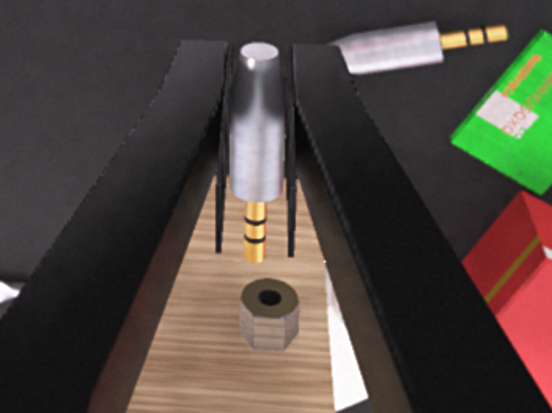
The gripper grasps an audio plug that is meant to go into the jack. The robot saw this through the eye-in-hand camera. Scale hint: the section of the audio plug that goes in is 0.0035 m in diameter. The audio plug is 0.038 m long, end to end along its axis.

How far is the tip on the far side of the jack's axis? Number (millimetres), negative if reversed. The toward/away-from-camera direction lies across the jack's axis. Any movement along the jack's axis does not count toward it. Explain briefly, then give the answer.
Tip at (254, 258), jack at (269, 297)
Gap along the axis ≈ 7.3 mm
Pushed straight in, it lands at (253, 294)
Its miss has a component of 2.3 px to the far side
Scale that way ≈ 4.2 px/mm
Offset = 2.3 / 4.2 = 0.5 mm
=> 0.5
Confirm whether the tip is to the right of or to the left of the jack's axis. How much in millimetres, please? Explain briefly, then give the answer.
Tip at (254, 258), jack at (269, 297)
Gap along the axis ≈ 7.3 mm
Pushed straight in, it lands at (253, 294)
Its miss has a component of 16.2 px left
Scale that way ≈ 6.05 px/mm
Offset = 16.2 / 6.05 = 2.7 mm
=> Left, 2.7 mm
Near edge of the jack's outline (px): (269, 306)
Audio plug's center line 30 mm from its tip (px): (258, 98)
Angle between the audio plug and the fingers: 90 deg
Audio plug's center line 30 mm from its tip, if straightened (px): (258, 98)
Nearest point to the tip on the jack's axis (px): (270, 261)
